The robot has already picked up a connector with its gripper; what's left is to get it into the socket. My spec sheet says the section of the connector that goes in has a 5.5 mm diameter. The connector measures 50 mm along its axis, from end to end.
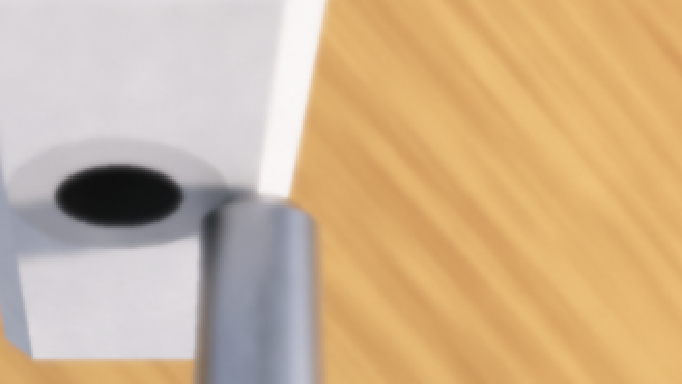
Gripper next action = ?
Tilt the connector's rear end 6° right and 5° to the near side, pivoting on its leading end. Move the connector 0.6 cm left and 0.1 cm to the near side. Then guide it straight in.
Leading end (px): (261, 210)
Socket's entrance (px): (119, 196)
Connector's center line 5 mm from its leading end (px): (259, 323)
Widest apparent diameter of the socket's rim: 129 px
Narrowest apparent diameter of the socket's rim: 64 px
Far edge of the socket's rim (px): (123, 227)
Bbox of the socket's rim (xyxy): [54, 163, 183, 227]
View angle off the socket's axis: 62°
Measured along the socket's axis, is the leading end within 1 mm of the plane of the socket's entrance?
Yes
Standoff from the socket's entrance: 0.0 cm
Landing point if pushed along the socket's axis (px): (260, 202)
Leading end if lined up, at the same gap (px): (119, 204)
